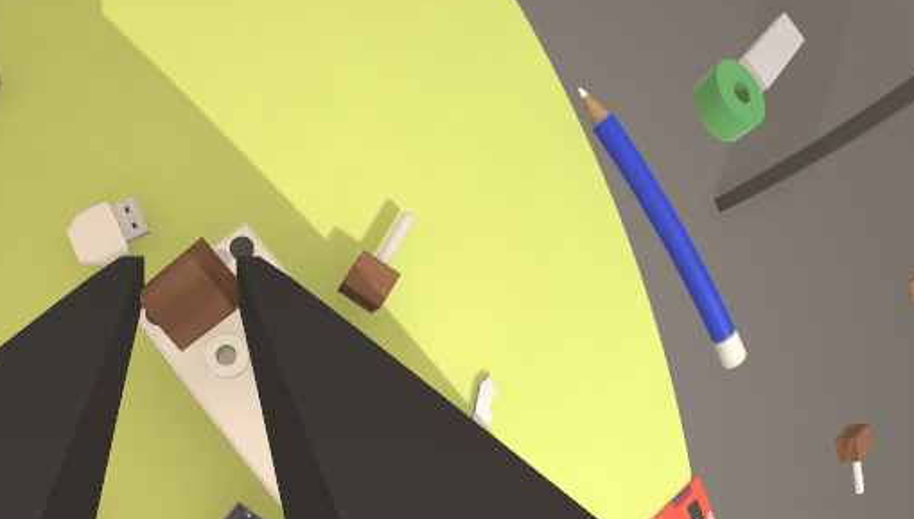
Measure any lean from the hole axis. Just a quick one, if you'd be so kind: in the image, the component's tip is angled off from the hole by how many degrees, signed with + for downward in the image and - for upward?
-27.0°
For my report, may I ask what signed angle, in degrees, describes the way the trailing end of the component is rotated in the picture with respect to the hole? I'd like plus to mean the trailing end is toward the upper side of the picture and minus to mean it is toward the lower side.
-27.0°
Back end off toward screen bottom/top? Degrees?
Toward screen bottom, 27.0°
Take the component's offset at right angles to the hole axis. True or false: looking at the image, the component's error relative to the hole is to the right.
False
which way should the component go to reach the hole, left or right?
right
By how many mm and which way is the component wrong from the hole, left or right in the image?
1 mm left
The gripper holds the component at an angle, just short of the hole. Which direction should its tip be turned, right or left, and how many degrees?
Left, 10.0 degrees
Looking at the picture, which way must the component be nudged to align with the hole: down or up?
Down
